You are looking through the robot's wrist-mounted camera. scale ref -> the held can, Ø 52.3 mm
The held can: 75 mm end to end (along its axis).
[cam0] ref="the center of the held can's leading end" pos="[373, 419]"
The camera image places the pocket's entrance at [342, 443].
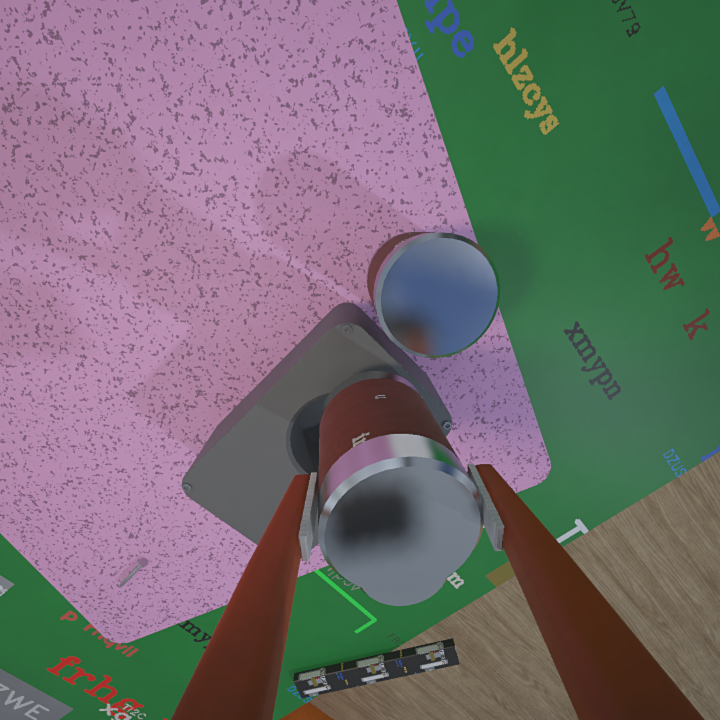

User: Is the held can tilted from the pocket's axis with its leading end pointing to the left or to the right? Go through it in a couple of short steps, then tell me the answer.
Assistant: Leading end at [373, 419]
50 mm back along its center line: [390, 483]
If it were straight, that would be at [382, 483]
The difference has a component of 7.4 px to the right
At about 2.73 px/mm, that's 7.4 / 2.73 = 2.7 mm
Its rear end leans asin(2.7 / 50) = 3° that way, so its leading end points to the left
So: Left
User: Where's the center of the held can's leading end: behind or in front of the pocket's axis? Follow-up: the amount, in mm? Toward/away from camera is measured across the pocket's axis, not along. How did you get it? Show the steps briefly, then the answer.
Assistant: Leading end at [373, 419], pocket at [342, 443]
Gap along the axis ≈ 8.9 mm
Pushed straight in, it lands at [372, 411]
Its miss has a component of 29.8 px toward the viewer
Scale that way ≈ 1.71 px/mm
Offset = 29.8 / 1.71 = 17.4 mm
So: In front, 17.4 mm
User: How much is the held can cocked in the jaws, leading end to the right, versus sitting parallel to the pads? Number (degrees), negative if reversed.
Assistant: -5
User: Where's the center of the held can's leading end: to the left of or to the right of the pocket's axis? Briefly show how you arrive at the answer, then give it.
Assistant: Leading end at [373, 419], pocket at [342, 443]
Gap along the axis ≈ 8.9 mm
Pushed straight in, it lands at [372, 411]
Its miss has a component of 31.6 px to the right
Scale that way ≈ 1.93 px/mm
Offset = 31.6 / 1.93 = 16.4 mm
So: Right
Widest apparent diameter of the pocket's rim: 104 px
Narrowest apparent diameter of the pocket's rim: 91 px
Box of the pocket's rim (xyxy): [289, 395, 394, 486]
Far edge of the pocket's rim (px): [345, 486]
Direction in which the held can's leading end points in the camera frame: [-0.09, -0.33, 0.94]
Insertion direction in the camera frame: [-0.04, -0.33, 0.94]
